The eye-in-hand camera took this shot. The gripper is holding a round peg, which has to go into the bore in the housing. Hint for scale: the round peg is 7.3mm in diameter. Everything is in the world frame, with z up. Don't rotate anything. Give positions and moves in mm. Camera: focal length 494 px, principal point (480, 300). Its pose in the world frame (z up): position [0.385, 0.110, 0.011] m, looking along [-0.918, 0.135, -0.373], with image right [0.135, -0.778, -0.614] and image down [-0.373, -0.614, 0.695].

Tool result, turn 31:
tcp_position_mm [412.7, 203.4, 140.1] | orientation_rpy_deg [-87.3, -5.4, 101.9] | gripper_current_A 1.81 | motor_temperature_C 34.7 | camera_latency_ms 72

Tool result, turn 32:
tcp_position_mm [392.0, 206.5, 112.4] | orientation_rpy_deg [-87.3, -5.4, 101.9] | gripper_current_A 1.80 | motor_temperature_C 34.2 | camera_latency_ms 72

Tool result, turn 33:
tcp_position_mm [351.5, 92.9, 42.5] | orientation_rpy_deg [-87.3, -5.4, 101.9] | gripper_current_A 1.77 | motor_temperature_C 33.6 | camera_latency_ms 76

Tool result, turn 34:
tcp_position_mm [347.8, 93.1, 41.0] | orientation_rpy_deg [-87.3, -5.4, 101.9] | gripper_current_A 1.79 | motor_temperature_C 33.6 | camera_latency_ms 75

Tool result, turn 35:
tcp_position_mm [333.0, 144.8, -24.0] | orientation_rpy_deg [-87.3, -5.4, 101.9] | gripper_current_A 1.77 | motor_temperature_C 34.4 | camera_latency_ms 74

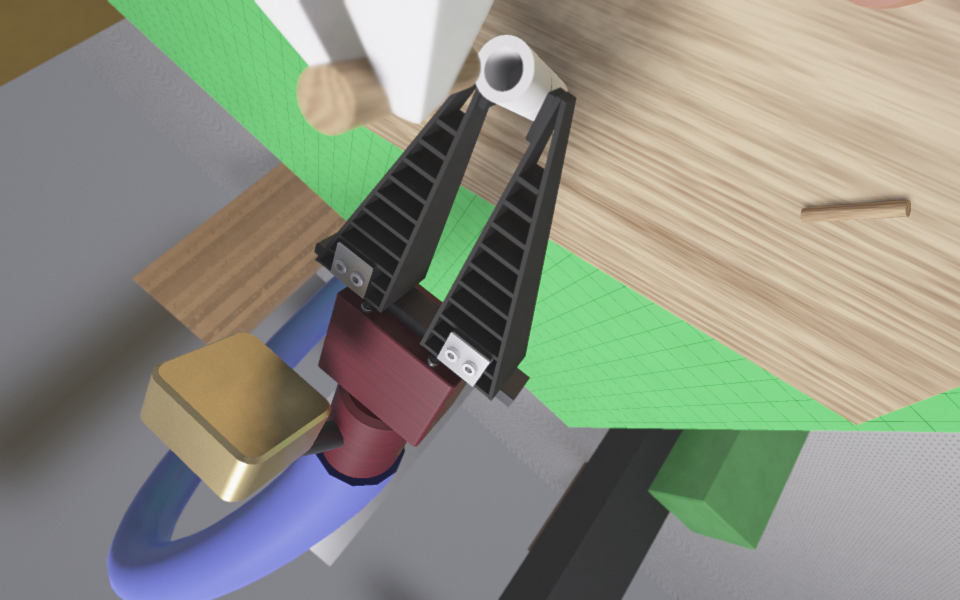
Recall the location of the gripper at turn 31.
[412.7, 203.4, 140.1]

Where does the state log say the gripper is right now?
[333.0, 144.8, -24.0]

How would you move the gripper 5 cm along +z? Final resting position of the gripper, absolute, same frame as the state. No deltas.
[333.0, 144.8, 26.0]

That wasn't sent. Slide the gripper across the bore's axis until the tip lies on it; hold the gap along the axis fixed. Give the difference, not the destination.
[2.5, 4.0, -2.5]

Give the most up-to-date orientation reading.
[-87.3, -5.4, 101.9]
